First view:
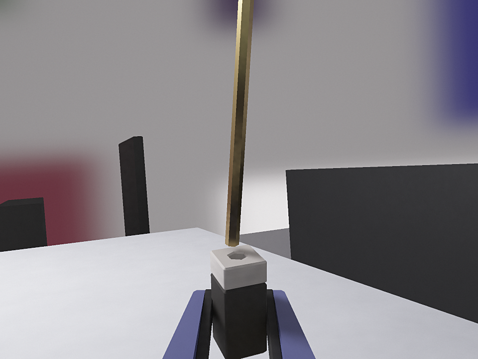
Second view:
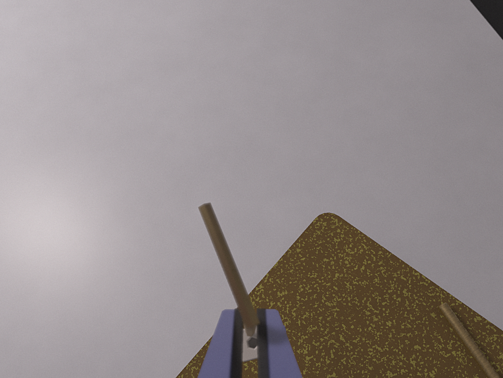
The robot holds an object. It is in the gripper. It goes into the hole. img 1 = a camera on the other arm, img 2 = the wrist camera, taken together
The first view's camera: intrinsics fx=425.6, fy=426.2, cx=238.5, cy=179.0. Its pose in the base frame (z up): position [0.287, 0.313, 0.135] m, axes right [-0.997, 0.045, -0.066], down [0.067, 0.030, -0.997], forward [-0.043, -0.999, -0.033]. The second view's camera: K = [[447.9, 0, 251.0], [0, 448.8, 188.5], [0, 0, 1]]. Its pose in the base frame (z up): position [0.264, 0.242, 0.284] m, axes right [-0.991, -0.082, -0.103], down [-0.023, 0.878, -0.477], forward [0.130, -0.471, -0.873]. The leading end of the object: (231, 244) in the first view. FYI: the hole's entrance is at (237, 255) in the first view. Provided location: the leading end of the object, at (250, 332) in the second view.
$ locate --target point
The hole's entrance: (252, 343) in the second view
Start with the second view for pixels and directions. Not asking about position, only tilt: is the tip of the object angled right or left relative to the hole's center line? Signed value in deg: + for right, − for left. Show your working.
Tip at (250, 332)
50 mm back along its center line: (250, 324)
If it were straight, that would be at (234, 336)
The difference has a component of 15.8 px right
At about 3.83 px/mm, that's 15.8 / 3.83 = 4.1 mm
Its back end leans asin(4.1 / 50) = 5° that way, so its tip points left
Final answer: -5
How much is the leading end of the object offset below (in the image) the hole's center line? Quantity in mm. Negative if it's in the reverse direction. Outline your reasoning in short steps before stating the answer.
Tip at (250, 332), hole at (252, 343)
Gap along the axis ≈ 1.1 mm
Pushed straight in, it lands at (250, 332)
Its miss has a component of 10.9 px up in the image
Scale that way ≈ 2.88 px/mm
Offset = 10.9 / 2.88 = 3.8 mm
Final answer: -3.8
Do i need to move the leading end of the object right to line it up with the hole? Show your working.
Tip at (250, 332), hole at (252, 343)
Gap along the axis ≈ 1.1 mm
Pushed straight in, it lands at (250, 332)
Its miss has a component of 2.5 px left
Scale that way ≈ 2.72 px/mm
Offset = 2.5 / 2.72 = 0.9 mm
Final answer: yes
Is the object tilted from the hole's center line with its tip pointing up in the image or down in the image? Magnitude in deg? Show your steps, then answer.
Tip at (250, 332)
50 mm back along its center line: (250, 324)
If it were straight, that would be at (234, 336)
The difference has a component of 11.3 px up in the image
At about 4.04 px/mm, that's 11.3 / 4.04 = 2.8 mm
Its back end leans asin(2.8 / 50) = 3° that way, so its tip points down in the image
Final answer: down, 3 deg
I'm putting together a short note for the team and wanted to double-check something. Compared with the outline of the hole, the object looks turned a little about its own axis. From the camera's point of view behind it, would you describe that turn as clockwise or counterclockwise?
Counterclockwise
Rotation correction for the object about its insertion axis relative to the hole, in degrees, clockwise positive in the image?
+9
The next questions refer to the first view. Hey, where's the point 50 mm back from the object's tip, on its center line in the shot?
(244, 26)
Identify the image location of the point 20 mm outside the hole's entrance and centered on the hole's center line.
(235, 171)
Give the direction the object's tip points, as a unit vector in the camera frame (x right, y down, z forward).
[-0.06, 0.98, 0.17]
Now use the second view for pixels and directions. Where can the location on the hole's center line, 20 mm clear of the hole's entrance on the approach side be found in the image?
(247, 345)
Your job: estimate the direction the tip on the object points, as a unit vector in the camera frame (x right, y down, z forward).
[0.00, 0.34, 0.94]
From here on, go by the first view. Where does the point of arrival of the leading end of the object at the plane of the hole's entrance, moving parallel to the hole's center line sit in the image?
(232, 249)
